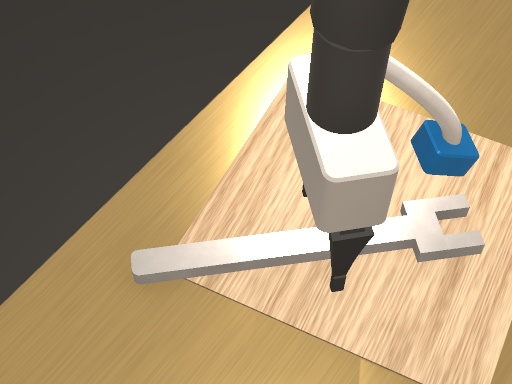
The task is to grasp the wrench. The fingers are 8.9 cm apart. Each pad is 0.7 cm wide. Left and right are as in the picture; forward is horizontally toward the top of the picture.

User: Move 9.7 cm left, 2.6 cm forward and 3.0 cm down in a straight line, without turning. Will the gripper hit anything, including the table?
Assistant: Yes.
